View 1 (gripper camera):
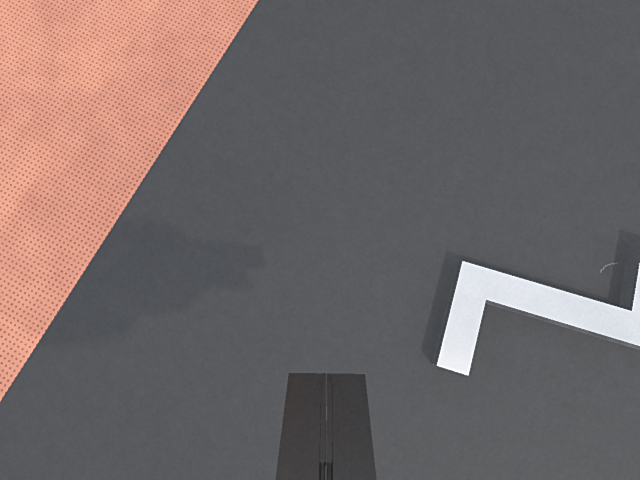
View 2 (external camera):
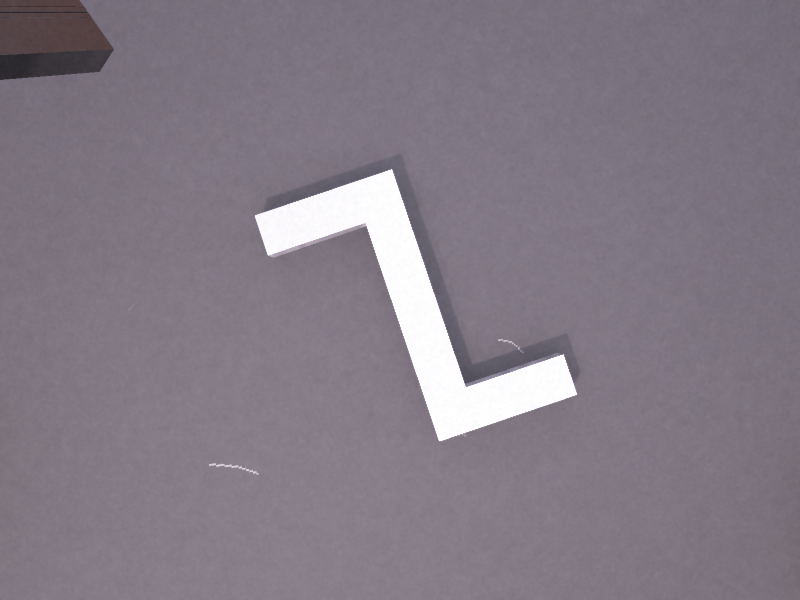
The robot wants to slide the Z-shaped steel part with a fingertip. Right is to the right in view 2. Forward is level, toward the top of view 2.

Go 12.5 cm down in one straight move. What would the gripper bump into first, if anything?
The table
